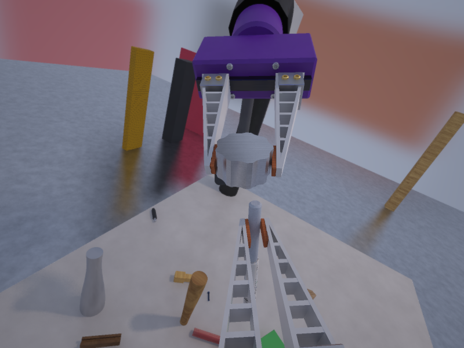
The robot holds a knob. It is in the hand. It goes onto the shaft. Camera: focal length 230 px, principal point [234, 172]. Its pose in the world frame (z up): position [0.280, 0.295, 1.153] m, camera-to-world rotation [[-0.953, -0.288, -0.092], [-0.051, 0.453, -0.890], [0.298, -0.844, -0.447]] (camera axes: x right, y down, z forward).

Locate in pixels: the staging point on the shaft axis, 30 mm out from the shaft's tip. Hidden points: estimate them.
[258, 157]

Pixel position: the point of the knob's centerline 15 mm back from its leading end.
[244, 149]

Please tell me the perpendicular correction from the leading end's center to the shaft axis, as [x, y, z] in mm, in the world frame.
[-7.8, 0.4, 2.3]

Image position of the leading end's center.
[243, 171]

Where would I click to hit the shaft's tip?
[255, 202]

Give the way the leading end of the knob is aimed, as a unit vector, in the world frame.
[-0.27, -0.19, -0.95]

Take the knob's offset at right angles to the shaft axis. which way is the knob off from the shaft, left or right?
left

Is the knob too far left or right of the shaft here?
left

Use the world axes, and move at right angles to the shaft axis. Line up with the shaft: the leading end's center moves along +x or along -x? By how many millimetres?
-x, 7.8 mm

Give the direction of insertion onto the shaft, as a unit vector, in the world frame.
[-0.29, 0.00, -0.96]

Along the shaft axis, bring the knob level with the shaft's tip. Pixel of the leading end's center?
[242, 202]

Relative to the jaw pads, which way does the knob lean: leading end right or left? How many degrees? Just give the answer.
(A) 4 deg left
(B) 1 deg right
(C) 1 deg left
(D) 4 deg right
A

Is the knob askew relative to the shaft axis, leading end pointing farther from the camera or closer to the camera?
Farther

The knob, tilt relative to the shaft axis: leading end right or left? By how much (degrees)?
Left, 1 deg

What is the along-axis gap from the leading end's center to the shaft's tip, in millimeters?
20.9 mm
